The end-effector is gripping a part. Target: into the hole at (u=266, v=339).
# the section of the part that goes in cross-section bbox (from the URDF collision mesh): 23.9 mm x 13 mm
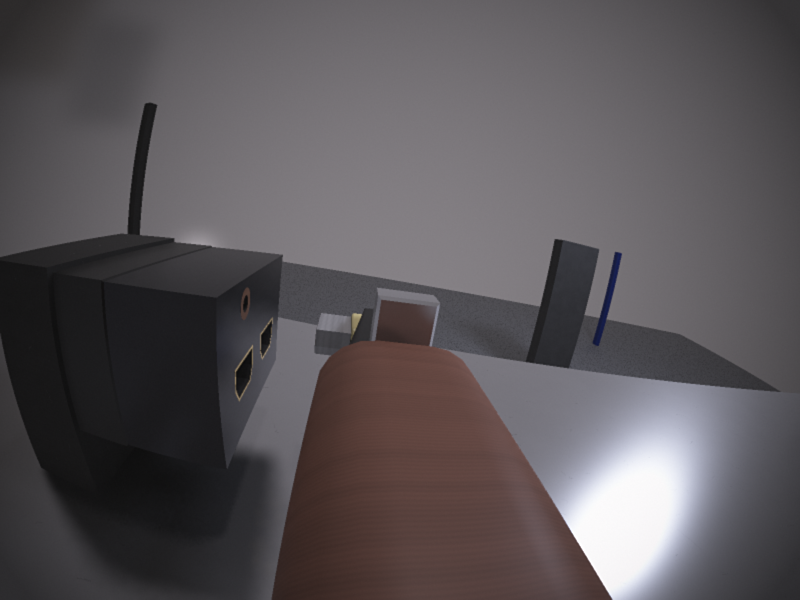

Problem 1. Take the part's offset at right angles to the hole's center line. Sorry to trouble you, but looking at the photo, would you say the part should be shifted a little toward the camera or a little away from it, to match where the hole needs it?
away
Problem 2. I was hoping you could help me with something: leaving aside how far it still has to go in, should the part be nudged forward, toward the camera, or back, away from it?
back
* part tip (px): (317, 333)
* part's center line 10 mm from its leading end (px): (338, 336)
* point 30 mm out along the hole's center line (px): (323, 346)
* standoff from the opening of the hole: 27.2 mm
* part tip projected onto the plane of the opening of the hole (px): (260, 326)
